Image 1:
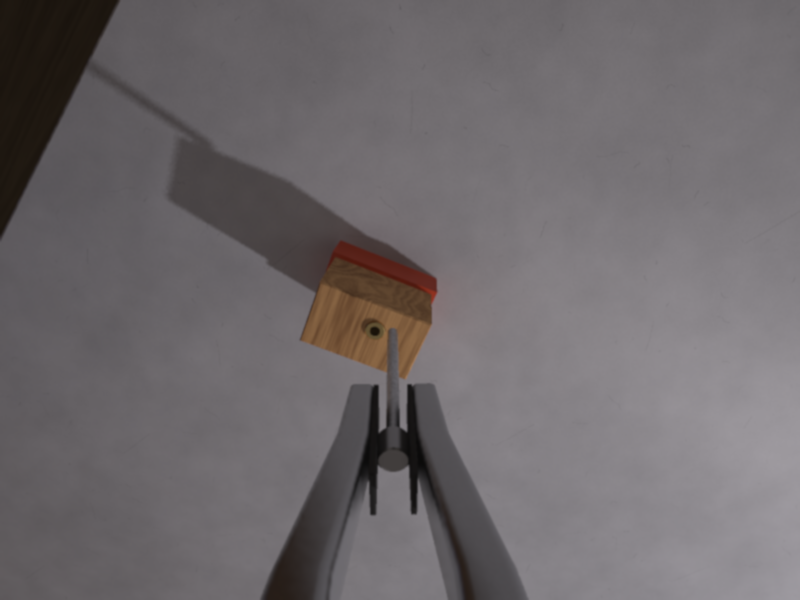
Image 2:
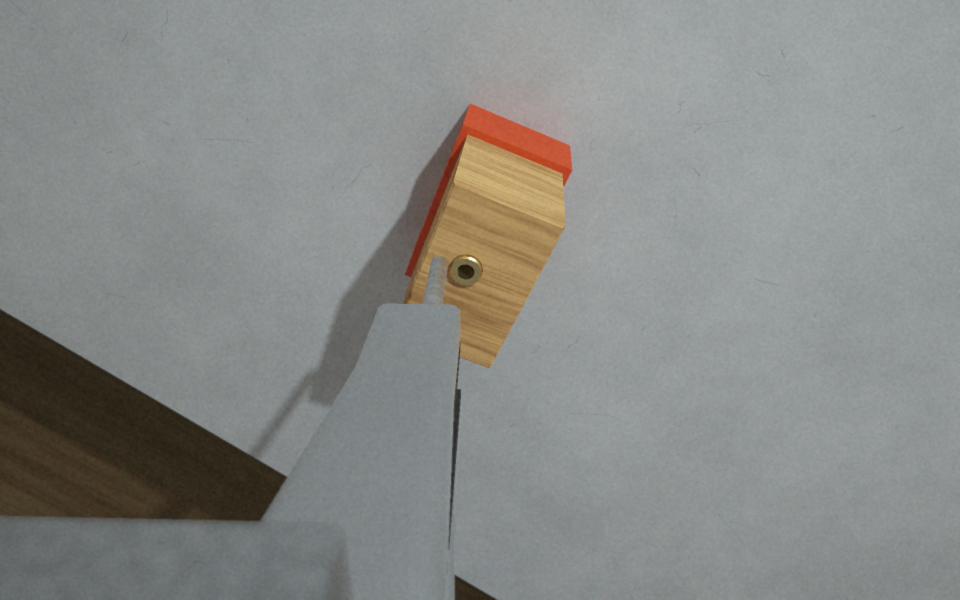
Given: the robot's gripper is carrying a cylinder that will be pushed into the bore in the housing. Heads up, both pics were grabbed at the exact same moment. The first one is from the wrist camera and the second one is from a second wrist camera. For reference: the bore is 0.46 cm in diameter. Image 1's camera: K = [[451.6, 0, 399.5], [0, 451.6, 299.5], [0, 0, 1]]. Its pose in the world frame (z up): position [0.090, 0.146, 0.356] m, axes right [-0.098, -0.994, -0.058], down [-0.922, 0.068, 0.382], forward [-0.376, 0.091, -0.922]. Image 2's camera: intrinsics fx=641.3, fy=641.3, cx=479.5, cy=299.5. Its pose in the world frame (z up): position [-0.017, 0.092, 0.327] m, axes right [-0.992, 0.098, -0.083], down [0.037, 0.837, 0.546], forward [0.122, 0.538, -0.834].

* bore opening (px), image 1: [374, 331]
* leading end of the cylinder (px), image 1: [392, 332]
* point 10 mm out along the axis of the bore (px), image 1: [372, 342]
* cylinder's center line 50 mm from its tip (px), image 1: [393, 416]
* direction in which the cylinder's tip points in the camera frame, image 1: [-0.02, -0.44, 0.90]
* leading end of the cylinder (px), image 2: [439, 263]
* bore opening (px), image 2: [465, 271]
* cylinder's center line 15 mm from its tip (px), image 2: [434, 293]
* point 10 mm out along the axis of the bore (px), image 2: [461, 292]
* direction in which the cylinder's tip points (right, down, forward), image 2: [0.02, -0.48, 0.88]
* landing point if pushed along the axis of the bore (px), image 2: [445, 242]
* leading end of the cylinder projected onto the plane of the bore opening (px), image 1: [394, 320]
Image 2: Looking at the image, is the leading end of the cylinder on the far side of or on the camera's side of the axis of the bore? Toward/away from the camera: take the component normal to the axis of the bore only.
camera's side
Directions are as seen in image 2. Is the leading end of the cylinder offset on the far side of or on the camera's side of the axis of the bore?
camera's side
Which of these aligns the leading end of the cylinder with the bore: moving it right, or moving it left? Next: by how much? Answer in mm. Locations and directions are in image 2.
right, 7 mm
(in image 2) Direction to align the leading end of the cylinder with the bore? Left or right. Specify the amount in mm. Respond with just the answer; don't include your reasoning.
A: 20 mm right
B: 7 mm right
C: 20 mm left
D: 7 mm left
B
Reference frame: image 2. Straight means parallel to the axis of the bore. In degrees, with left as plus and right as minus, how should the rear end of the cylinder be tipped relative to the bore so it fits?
+2°
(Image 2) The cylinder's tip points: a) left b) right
a
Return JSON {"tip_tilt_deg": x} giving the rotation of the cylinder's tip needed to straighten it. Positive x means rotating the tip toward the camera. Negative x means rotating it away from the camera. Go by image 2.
{"tip_tilt_deg": 5}
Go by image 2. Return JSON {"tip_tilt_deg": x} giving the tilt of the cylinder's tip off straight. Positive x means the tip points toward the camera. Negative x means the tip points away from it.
{"tip_tilt_deg": -5}
